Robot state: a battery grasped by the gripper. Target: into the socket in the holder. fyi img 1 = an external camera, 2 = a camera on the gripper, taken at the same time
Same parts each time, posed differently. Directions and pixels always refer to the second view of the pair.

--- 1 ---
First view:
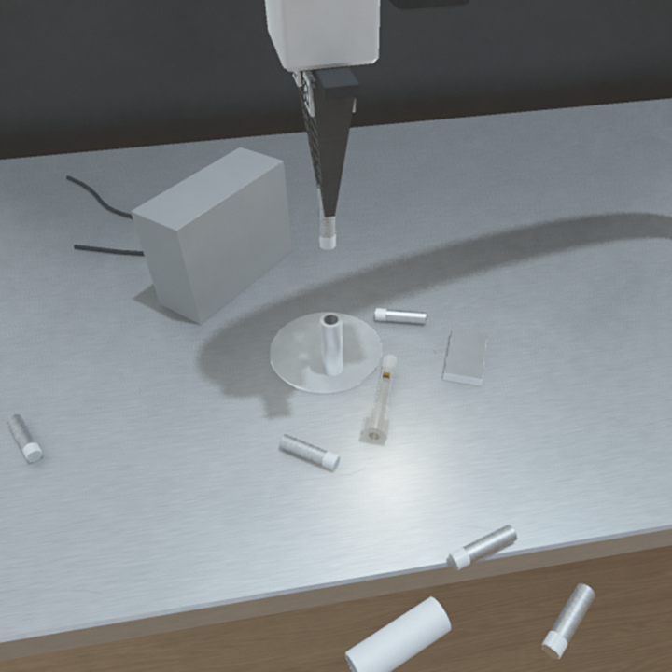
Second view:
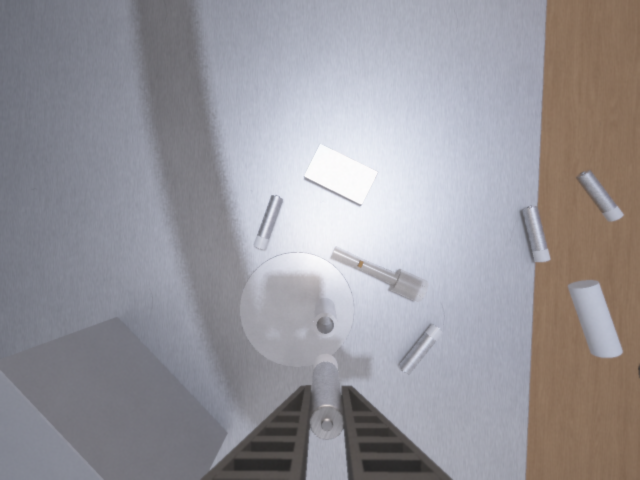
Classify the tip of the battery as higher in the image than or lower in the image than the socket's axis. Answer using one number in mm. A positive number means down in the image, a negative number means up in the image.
0
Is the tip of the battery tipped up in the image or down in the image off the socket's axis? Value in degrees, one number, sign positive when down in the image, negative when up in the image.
0
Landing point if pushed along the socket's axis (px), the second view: [325, 324]
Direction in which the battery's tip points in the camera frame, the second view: [0.01, 0.00, 1.00]

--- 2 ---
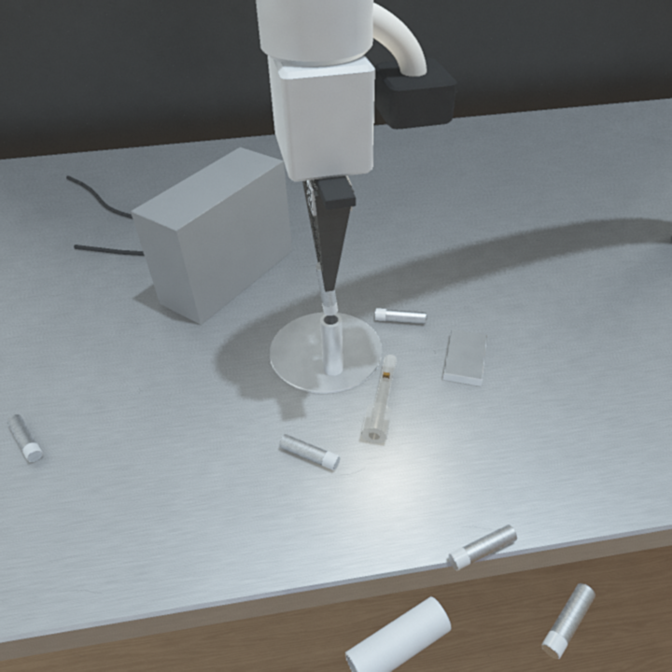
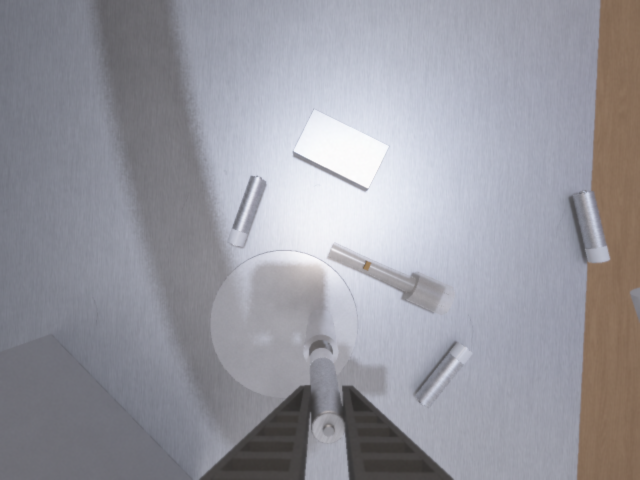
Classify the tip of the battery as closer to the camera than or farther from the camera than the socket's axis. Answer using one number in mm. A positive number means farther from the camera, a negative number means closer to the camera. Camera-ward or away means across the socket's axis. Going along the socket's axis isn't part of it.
0
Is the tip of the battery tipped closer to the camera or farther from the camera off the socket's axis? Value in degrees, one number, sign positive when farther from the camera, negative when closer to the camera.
-5
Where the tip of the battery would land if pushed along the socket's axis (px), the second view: [321, 351]
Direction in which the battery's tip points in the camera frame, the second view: [-0.05, -0.10, 0.99]

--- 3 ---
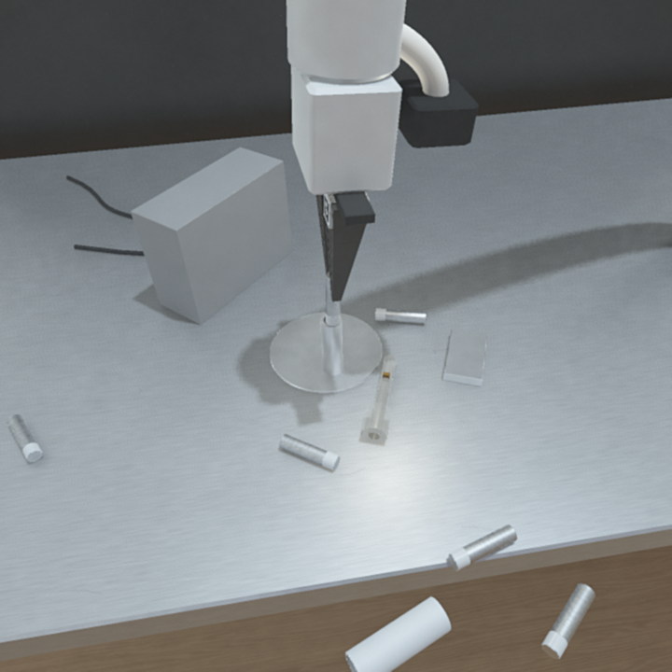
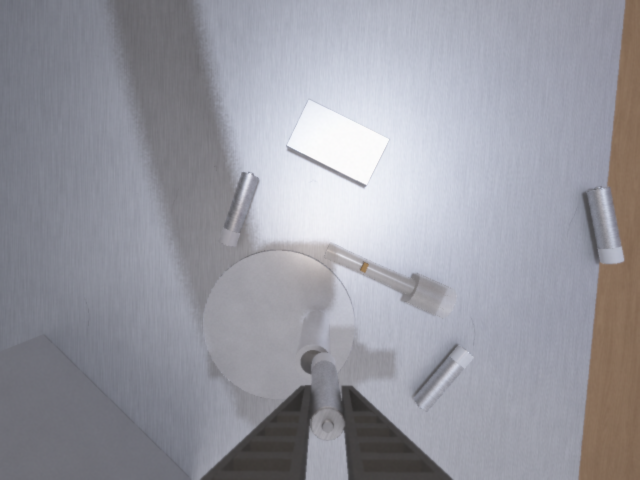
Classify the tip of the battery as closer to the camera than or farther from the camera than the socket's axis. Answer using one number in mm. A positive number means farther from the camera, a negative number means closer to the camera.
-1
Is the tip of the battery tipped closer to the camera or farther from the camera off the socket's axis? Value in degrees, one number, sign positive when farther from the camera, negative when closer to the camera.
+2
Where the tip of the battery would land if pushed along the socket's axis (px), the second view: [323, 361]
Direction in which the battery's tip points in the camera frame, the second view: [-0.02, -0.02, 1.00]

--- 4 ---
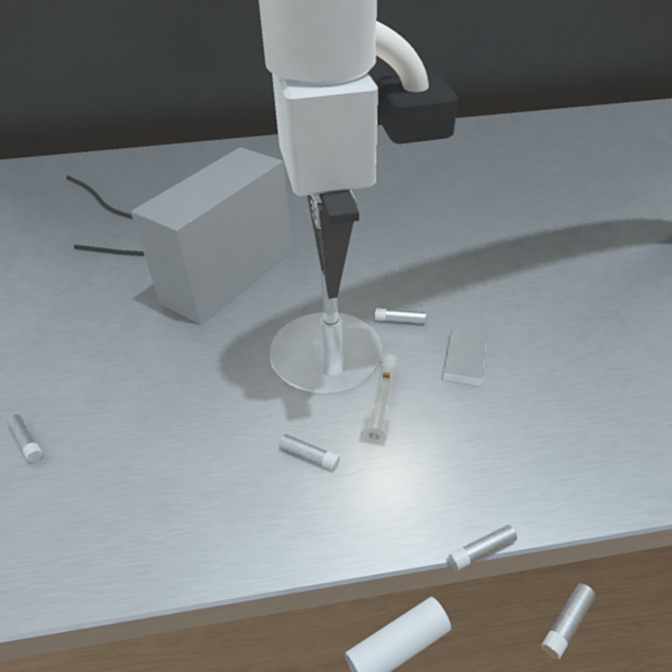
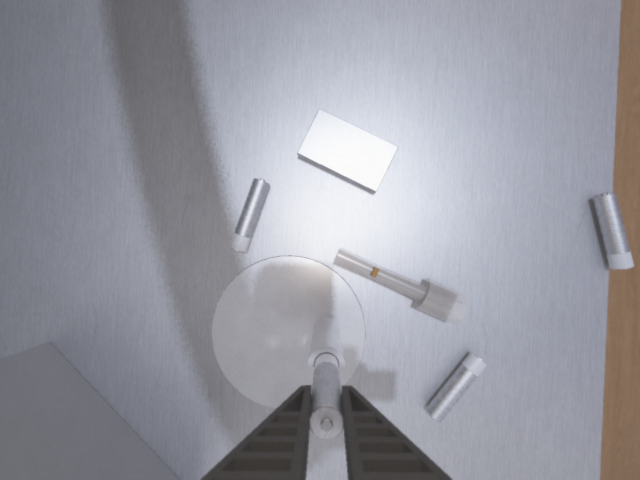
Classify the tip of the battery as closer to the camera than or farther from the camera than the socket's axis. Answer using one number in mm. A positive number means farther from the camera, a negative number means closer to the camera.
0
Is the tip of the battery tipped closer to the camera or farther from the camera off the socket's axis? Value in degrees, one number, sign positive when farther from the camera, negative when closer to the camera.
0
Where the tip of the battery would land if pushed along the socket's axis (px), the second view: [326, 364]
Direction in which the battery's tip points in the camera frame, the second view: [0.02, 0.00, 1.00]
